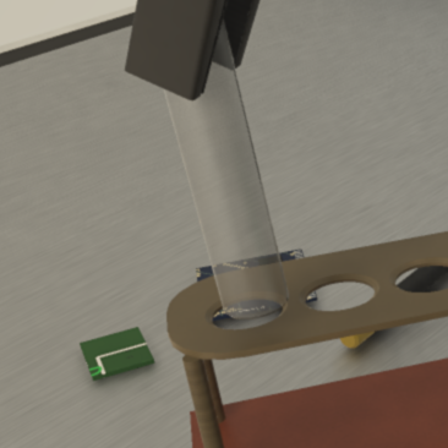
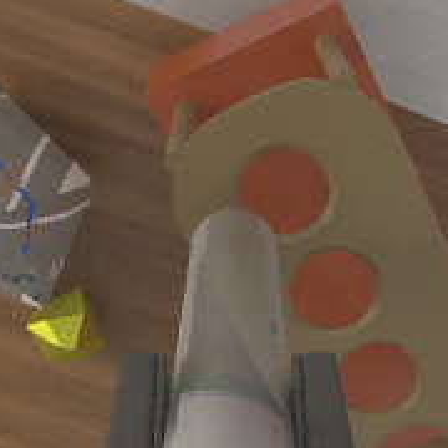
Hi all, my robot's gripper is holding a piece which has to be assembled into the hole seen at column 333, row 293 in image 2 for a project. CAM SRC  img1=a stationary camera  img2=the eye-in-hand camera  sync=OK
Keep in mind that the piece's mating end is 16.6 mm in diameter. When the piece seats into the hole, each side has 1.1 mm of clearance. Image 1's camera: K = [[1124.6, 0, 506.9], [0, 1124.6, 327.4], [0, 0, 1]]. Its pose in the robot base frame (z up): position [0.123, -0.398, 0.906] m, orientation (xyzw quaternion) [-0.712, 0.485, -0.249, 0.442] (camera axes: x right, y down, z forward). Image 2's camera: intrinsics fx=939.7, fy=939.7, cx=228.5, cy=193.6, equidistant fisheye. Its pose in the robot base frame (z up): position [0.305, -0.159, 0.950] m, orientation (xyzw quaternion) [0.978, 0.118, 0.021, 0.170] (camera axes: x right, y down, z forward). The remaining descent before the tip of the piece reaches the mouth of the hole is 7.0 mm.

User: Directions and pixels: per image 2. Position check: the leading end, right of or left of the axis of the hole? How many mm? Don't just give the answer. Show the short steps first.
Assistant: Leading end at (233, 245), hole at (333, 293)
Gap along the axis ≈ 7.0 mm
Pushed straight in, it lands at (233, 232)
Its miss has a component of 90.8 px left
Scale that way ≈ 4.79 px/mm
Offset = 90.8 / 4.79 = 19.0 mm
Final answer: 19.0 mm left
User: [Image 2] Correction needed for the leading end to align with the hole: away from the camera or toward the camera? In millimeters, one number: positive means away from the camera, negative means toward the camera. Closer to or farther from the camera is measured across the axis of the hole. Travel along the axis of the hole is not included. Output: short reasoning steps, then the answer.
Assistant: Image 2: leading end at (233, 245), hole at (333, 293)
Image 1: leading end at (257, 305), hole at (339, 291)
Let g be the gap along the axis, d the offset away from image 2's camera, and s the offset to the right in image 2
s ≈ -18.9 mm
In image 2 it looks -13.7 mm out along the axis: 0.45 g + 0.89 d + 0.09 s = -13.7
In image 1 it looks -0.1 mm out along the axis: 0.9 g - 0.1 d + 0.43 s = -0.1
Solving: g = 7.0 mm, d = -17.0 mm
Final answer: +17.0
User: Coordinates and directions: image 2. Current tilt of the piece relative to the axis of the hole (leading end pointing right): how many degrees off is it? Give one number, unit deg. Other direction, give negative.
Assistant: 0
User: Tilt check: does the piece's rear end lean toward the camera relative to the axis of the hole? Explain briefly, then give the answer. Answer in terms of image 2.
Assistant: If it were straight, the piece would be seen about 23° from end-on
It's seen about 21° from end-on
Its rear end leans 23 - 21 = 2° toward the camera, so its leading end points away from the camera
Final answer: Yes
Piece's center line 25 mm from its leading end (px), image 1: (234, 214)
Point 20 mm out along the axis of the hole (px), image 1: (328, 223)
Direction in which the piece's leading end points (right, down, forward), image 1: [0.11, 0.86, 0.49]
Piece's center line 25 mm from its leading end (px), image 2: (232, 296)
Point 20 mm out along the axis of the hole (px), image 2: (343, 338)
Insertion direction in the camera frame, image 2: [0.00, -0.34, 0.94]
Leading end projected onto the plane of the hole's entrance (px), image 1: (262, 329)
